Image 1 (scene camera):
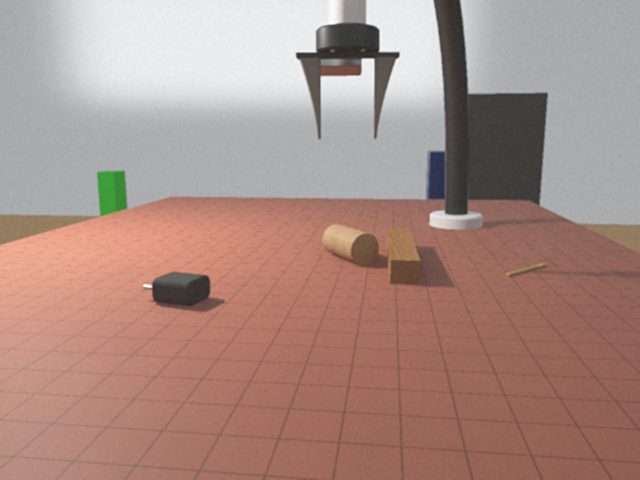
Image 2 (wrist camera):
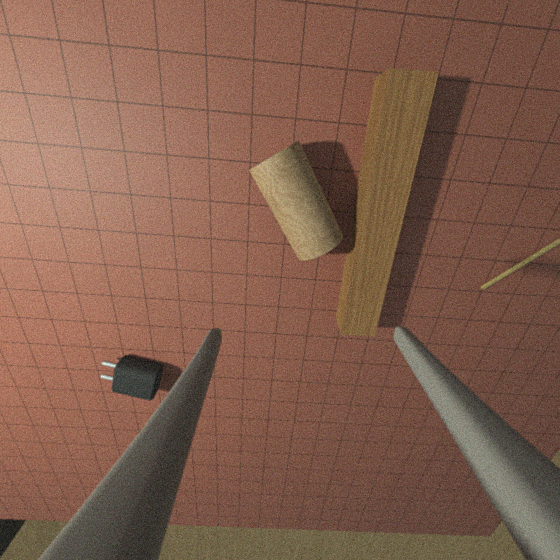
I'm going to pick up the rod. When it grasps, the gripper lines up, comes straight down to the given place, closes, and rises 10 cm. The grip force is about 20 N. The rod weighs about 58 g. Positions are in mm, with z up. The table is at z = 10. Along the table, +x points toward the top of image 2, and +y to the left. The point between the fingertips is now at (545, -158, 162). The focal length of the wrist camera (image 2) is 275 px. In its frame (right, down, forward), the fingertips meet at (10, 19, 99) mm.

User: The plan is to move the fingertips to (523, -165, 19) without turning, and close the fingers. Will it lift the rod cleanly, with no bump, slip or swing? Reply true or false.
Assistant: false
